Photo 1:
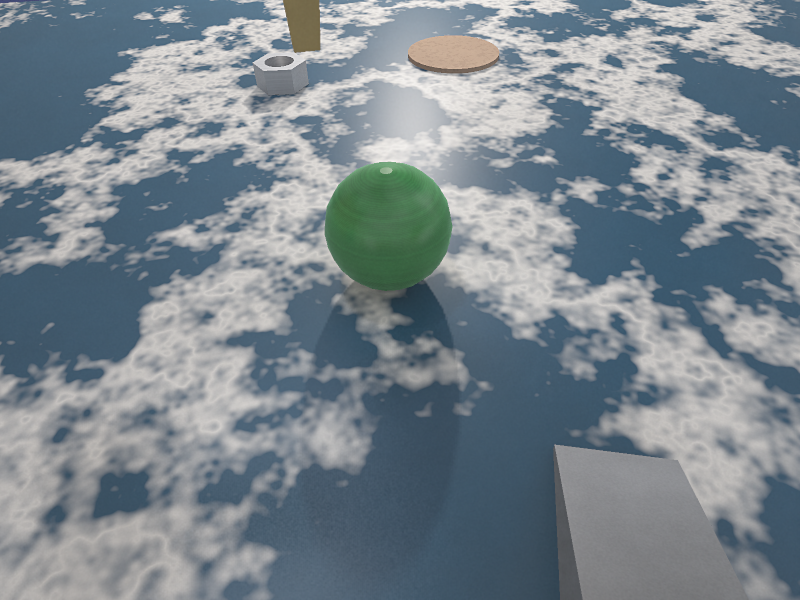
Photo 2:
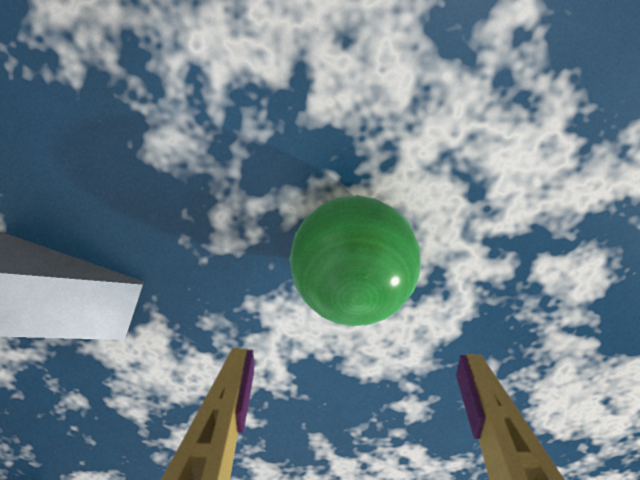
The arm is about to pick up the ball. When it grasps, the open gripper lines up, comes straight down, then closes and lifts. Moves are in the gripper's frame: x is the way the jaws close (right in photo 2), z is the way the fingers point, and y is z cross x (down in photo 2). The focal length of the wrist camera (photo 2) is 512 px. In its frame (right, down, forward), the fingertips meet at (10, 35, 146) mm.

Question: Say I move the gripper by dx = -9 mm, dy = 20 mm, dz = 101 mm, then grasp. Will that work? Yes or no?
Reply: No

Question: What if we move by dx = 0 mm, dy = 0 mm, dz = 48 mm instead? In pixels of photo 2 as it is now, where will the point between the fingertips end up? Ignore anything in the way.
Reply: (350, 268)

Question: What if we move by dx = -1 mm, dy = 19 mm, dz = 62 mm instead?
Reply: (343, 286)

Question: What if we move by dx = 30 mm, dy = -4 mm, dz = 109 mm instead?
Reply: (411, 189)

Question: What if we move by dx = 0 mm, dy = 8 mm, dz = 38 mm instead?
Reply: (350, 301)

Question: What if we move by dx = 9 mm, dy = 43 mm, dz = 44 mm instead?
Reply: (368, 362)

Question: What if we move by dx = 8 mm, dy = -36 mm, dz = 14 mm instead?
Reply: (391, 228)

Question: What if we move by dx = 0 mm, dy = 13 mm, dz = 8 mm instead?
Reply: (352, 373)

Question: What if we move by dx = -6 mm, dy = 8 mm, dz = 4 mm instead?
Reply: (333, 370)
